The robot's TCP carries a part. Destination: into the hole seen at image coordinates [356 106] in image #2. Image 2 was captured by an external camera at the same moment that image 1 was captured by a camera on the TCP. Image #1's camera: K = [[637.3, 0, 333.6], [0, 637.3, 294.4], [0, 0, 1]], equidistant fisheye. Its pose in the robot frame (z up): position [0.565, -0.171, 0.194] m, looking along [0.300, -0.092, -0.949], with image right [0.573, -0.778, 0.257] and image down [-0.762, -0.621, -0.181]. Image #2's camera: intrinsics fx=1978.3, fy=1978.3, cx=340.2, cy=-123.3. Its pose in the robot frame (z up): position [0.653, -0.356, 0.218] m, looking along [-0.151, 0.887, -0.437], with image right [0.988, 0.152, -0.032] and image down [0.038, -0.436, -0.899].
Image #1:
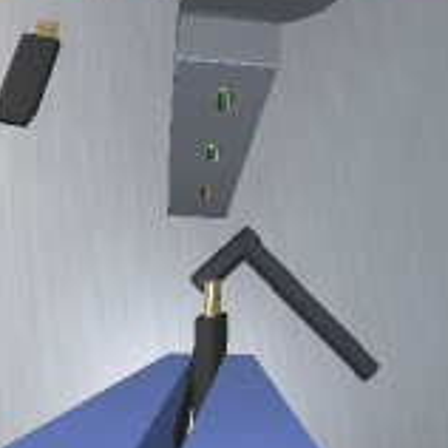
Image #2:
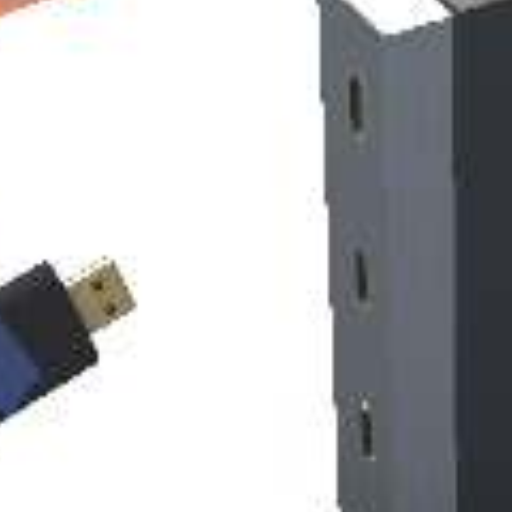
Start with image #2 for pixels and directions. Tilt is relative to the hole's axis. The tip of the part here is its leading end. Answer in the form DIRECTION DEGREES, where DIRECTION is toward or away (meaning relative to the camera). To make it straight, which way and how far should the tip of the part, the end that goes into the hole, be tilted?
away 9
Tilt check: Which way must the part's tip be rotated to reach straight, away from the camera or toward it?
The tip must be rotated 9° away from the camera.
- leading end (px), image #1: x=213, y=281
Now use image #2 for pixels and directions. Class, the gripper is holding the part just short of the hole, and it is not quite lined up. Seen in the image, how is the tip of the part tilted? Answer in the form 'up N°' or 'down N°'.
up 12°
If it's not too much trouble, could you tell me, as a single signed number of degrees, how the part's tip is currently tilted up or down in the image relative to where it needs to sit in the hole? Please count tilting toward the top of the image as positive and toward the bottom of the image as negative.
+12°
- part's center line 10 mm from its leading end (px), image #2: x=54, y=322
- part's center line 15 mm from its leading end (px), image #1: x=211, y=353
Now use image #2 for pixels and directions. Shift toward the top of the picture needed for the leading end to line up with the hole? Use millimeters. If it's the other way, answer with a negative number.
11.6
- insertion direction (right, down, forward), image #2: [0.88, -0.23, 0.41]
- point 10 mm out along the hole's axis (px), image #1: x=222, y=146
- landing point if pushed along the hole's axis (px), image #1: x=219, y=130
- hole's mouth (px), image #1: x=225, y=100
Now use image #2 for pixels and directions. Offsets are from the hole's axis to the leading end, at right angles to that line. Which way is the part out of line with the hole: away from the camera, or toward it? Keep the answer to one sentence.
It is out of line away from the camera.
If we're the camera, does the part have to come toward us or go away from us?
toward us
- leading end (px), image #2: x=124, y=280
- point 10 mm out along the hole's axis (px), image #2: x=287, y=128
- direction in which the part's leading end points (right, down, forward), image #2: [0.84, -0.46, 0.29]
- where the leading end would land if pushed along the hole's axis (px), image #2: x=360, y=200
